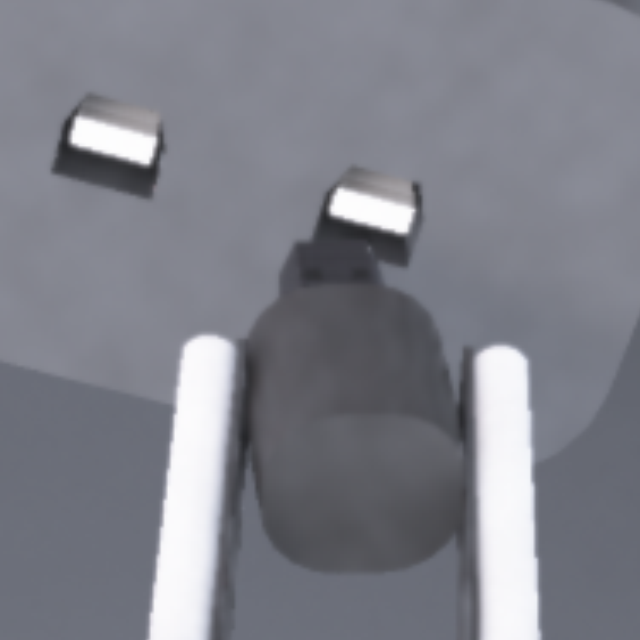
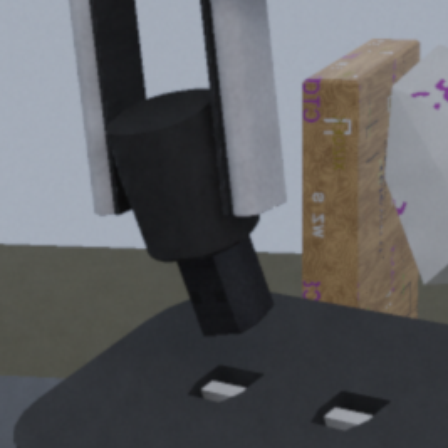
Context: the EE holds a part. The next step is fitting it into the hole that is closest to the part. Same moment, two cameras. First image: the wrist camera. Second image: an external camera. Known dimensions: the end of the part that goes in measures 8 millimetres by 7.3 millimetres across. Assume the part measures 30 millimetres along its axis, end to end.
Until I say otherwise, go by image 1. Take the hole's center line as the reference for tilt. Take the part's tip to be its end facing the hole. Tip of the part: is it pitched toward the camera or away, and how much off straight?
Toward, 2°

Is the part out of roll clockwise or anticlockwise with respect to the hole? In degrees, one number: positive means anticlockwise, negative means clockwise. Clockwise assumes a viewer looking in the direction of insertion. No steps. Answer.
15

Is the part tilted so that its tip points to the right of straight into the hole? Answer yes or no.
no

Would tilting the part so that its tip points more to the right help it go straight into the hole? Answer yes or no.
yes

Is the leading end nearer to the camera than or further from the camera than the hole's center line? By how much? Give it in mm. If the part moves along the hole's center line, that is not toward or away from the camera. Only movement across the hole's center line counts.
further, 1.8 mm

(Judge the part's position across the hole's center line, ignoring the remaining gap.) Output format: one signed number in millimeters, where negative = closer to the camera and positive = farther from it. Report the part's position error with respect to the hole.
1.8
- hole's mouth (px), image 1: (372,215)
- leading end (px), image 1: (330,280)
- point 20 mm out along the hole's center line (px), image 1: (374,334)
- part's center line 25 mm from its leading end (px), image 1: (357,457)
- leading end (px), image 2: (235,322)
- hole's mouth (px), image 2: (222,383)
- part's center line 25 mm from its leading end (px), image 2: (172,144)
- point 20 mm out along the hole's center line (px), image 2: (182,247)
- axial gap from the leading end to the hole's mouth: 8.0 mm
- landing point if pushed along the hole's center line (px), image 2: (251,376)
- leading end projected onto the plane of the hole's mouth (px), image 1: (331,235)

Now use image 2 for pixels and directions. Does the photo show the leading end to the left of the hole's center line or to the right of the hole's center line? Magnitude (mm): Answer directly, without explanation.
right, 3.8 mm
